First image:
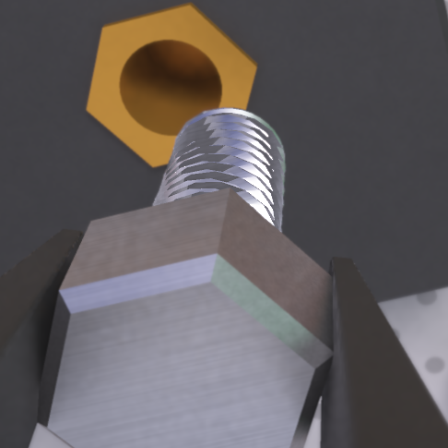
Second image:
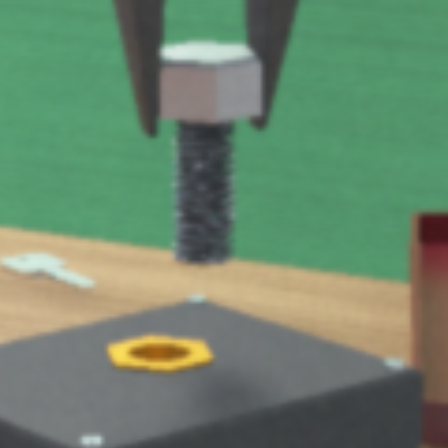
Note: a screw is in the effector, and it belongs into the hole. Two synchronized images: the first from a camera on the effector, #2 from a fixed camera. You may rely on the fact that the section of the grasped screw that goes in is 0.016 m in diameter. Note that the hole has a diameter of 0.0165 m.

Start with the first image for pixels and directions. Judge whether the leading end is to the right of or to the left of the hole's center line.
Right

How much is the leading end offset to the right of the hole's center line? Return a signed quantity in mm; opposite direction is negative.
+11.4

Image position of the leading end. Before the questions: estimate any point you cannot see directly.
(229, 157)

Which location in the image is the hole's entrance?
(170, 88)

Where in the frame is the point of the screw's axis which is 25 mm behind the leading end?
(210, 249)

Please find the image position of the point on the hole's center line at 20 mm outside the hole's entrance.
(150, 139)

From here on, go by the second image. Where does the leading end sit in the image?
(203, 258)

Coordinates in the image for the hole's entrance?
(159, 352)

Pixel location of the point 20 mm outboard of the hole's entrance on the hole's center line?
(159, 275)

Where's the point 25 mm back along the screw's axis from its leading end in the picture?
(204, 159)

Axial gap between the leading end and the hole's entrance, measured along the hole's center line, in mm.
23.3 mm

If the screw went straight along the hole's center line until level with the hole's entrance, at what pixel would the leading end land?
(202, 348)

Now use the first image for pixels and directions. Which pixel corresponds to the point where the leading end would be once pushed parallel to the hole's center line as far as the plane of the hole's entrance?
(242, 96)
